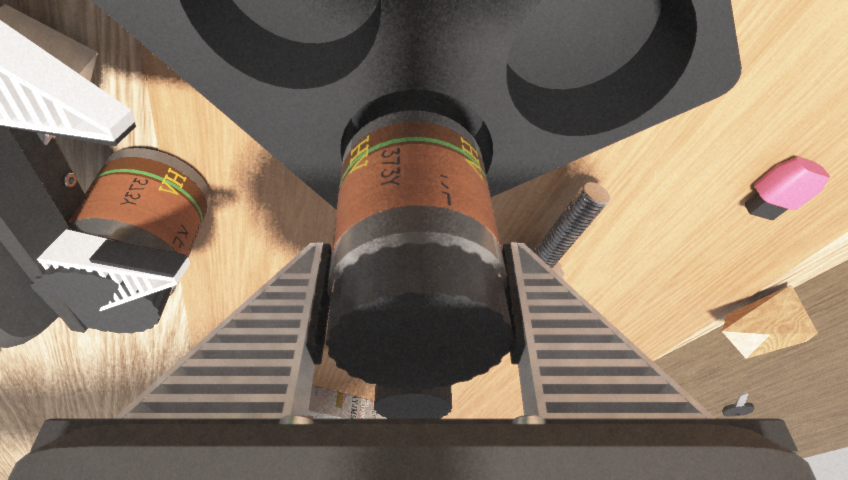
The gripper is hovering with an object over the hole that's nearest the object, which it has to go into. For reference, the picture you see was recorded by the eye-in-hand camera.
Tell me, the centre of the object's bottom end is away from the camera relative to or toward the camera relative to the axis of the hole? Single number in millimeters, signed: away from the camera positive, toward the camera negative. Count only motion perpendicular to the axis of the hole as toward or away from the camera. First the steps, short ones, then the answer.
Leading end at [412, 167], hole at [416, 156]
Gap along the axis ≈ 3.6 mm
Pushed straight in, it lands at [412, 159]
Its miss has a component of 3.0 px away from the camera
Scale that way ≈ 2.58 px/mm
Offset = 3.0 / 2.58 = 1.2 mm
=> 1.2
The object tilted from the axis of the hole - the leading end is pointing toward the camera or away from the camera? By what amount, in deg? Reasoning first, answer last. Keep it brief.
If it were straight, the object would be seen about 42° from end-on
It's seen about 38° from end-on
Its back end leans 42 - 38 = 4° toward the camera, so its leading end points away from the camera
=> away, 4°
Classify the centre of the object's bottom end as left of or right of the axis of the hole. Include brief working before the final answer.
Leading end at [412, 167], hole at [416, 156]
Gap along the axis ≈ 3.6 mm
Pushed straight in, it lands at [412, 159]
Its miss has a component of 3.9 px left
Scale that way ≈ 3.34 px/mm
Offset = 3.9 / 3.34 = 1.2 mm
=> left
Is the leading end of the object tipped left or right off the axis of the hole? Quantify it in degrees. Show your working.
Leading end at [412, 167]
50 mm back along its center line: [418, 308]
If it were straight, that would be at [409, 315]
The difference has a component of 9.0 px right
At about 4.44 px/mm, that's 9.0 / 4.44 = 2.0 mm
Its back end leans asin(2.0 / 50) = 2° that way, so its leading end points left
=> left, 2°
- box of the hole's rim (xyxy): [340, 89, 492, 208]
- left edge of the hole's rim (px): [340, 155]
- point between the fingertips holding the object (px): [417, 253]
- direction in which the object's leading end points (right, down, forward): [-0.04, -0.73, 0.68]
